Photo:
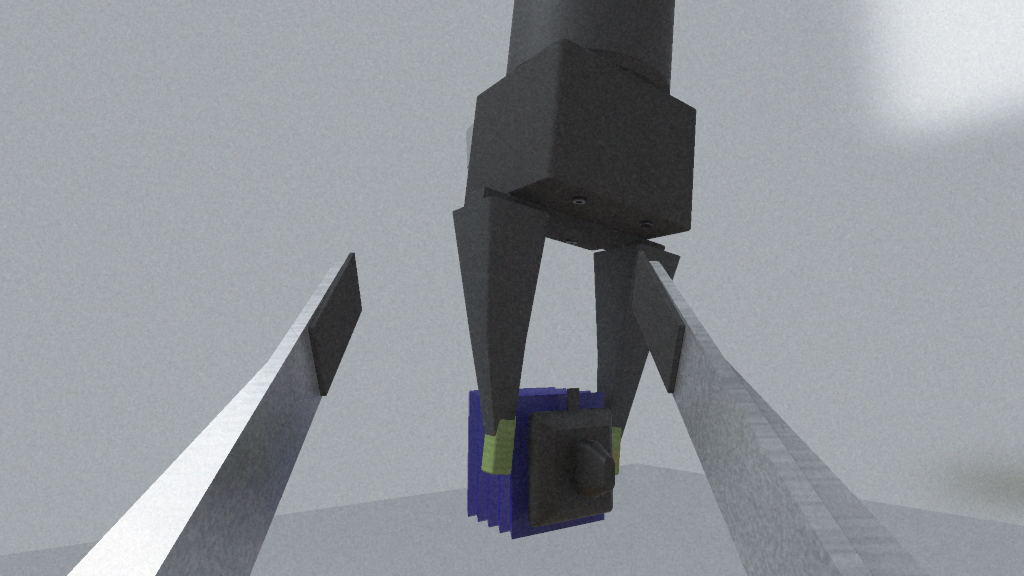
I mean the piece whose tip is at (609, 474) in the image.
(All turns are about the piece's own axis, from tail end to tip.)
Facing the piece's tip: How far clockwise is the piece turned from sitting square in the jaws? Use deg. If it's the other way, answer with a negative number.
-7
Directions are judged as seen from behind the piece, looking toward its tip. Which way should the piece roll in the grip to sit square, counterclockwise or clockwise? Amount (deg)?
7° counterclockwise
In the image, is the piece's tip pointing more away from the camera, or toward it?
Toward
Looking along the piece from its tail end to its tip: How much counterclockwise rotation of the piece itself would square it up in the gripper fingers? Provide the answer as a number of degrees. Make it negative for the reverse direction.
7
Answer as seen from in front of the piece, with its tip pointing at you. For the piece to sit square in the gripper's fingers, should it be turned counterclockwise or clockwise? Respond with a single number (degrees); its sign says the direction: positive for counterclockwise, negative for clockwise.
-7
